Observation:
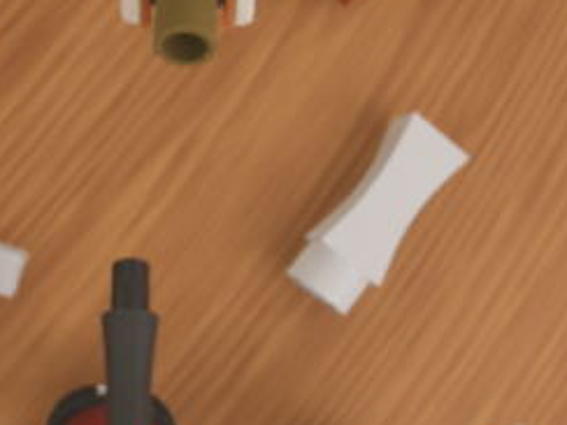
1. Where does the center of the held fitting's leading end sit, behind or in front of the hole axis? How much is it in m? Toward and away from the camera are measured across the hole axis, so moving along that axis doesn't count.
0.0301 m behind

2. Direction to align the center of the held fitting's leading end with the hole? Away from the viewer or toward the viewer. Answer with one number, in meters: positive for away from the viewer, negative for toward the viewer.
-0.0301

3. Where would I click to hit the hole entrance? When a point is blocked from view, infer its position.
x=184, y=48

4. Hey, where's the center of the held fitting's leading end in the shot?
x=131, y=264

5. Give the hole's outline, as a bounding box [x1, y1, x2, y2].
[161, 33, 208, 62]

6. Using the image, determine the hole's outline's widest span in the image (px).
47

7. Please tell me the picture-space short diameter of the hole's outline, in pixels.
29

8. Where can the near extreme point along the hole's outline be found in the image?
x=186, y=33

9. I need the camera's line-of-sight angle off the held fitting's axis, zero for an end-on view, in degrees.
69

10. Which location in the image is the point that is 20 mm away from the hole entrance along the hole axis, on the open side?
x=180, y=154

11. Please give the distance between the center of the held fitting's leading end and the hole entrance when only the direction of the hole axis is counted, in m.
0.0261

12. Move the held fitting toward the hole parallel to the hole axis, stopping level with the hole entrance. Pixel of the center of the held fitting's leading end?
x=140, y=140
